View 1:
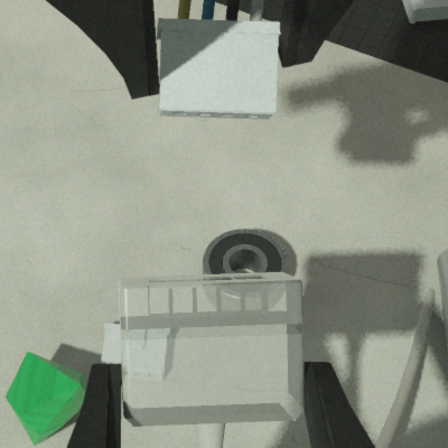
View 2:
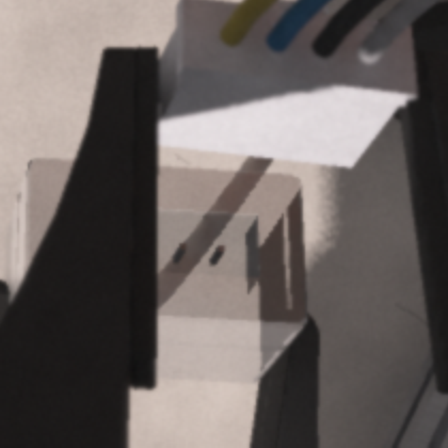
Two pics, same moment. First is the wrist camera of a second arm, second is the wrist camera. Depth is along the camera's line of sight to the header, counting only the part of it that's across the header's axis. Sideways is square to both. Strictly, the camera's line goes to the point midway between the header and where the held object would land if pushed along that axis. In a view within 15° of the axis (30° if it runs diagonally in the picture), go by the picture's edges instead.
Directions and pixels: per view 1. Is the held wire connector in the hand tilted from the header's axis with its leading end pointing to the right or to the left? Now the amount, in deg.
left, 3°

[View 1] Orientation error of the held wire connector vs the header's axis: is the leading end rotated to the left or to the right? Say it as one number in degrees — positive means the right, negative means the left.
-3
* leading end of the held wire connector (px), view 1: (215, 115)

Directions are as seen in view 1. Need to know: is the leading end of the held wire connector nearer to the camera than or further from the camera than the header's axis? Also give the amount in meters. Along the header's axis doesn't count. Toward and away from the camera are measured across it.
further, 0.002 m

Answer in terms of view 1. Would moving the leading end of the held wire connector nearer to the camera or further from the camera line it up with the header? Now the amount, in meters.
nearer, 0.002 m
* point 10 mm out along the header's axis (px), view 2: (184, 207)
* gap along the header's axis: 0.028 m
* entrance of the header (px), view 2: (167, 240)
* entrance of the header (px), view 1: (206, 278)
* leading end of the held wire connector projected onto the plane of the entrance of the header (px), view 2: (191, 228)
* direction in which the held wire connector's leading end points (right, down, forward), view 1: [-0.03, 1.00, 0.00]

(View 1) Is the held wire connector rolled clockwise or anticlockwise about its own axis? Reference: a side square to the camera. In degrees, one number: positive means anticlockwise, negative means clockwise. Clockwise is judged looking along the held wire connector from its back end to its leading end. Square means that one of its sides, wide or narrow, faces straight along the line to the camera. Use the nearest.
5
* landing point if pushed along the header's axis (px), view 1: (220, 277)

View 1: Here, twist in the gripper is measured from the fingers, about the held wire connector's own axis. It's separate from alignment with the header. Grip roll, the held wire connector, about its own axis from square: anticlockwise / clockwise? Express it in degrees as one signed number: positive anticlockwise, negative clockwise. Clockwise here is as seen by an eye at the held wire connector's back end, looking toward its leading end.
1
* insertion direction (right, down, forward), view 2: [-0.16, 0.48, 0.86]

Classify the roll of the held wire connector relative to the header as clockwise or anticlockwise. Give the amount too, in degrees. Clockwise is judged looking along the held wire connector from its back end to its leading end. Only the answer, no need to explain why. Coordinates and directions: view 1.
clockwise, 1°
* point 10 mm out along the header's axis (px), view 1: (204, 221)
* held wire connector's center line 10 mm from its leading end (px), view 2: (280, 75)

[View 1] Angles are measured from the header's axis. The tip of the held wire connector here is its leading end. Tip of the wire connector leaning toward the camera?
Yes
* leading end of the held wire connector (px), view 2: (249, 125)

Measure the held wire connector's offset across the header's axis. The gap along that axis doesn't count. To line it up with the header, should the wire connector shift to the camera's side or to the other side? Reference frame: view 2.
the camera's side

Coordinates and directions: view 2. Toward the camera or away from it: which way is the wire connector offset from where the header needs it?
Away
